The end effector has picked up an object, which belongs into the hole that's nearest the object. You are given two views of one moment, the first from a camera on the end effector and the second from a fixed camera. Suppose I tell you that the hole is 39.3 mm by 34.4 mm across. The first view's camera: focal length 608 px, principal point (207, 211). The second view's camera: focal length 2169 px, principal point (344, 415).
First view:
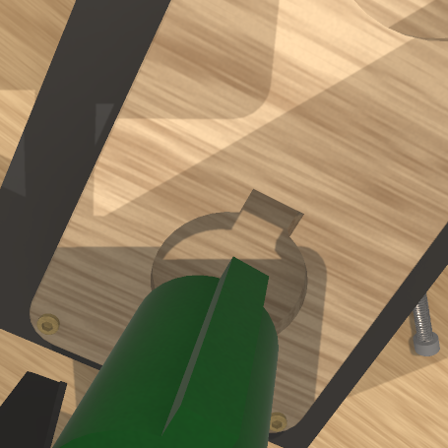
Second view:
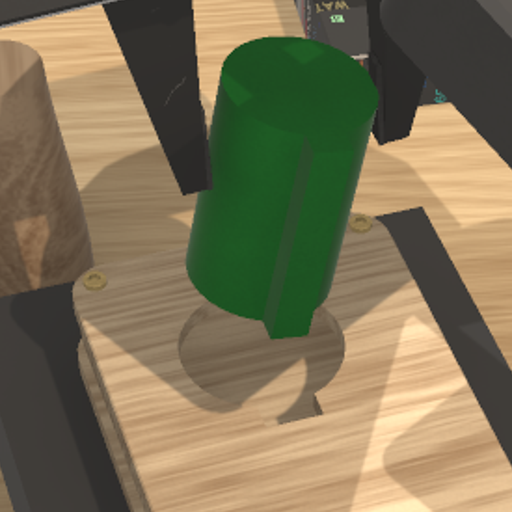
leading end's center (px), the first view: (203, 343)
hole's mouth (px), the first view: (228, 283)
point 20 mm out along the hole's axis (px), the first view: (229, 337)
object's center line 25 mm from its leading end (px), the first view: (176, 421)
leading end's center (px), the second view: (259, 270)
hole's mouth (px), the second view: (261, 345)
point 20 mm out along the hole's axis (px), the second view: (261, 275)
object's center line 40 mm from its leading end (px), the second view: (293, 114)
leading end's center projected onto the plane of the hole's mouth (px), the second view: (259, 318)
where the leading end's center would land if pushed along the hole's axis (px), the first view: (205, 306)
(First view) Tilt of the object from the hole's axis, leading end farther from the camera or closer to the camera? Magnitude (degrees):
farther, 5.2°
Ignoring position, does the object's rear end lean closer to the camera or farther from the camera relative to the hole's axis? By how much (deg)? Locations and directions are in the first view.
closer, 5.2°
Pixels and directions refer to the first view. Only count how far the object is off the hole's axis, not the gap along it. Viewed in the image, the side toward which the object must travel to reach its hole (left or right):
Right
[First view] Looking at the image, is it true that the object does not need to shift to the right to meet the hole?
No
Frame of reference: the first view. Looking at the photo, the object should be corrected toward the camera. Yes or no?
Yes
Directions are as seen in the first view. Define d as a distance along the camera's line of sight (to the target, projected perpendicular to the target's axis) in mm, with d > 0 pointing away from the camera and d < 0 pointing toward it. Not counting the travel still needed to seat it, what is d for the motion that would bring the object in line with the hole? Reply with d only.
-6.0
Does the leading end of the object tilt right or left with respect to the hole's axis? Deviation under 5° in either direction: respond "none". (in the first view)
right
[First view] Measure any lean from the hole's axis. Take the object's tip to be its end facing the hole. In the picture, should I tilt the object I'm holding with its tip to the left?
Yes
